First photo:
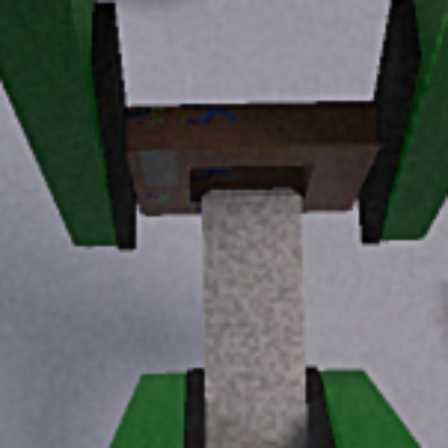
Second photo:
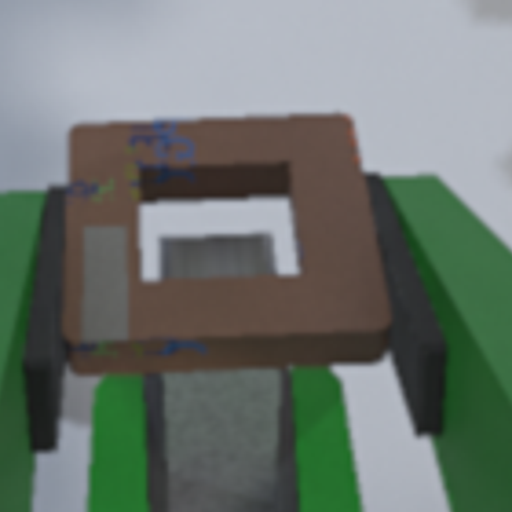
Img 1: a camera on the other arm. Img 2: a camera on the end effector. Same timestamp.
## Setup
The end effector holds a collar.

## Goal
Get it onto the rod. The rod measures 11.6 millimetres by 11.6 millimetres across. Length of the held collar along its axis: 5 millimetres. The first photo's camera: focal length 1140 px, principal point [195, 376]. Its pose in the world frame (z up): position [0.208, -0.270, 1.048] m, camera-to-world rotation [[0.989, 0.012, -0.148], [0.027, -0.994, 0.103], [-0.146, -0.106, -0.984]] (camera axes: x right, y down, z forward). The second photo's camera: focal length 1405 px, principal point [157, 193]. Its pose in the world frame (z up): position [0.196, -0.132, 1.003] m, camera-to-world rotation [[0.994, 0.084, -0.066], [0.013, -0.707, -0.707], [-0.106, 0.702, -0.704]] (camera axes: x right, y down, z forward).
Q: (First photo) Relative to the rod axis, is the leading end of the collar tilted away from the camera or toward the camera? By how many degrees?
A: 0 deg
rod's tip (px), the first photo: [249, 200]
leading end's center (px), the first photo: [249, 184]
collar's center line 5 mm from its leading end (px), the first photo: [248, 145]
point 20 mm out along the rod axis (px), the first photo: [245, 43]
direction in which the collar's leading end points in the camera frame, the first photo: [0.02, 0.99, -0.12]
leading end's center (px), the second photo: [218, 255]
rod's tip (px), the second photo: [218, 269]
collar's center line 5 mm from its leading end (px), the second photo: [218, 218]
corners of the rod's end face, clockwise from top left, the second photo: [169, 236], [262, 232], [270, 303], [172, 307]
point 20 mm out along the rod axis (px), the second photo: [218, 114]
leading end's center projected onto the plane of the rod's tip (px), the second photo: [218, 269]
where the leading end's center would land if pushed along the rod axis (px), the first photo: [249, 200]
